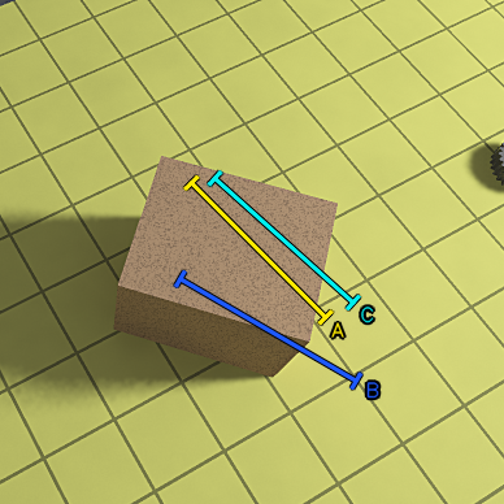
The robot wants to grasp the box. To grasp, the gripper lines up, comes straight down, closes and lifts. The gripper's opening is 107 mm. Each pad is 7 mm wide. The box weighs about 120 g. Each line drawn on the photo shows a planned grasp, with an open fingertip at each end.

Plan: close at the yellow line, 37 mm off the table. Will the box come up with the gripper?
No
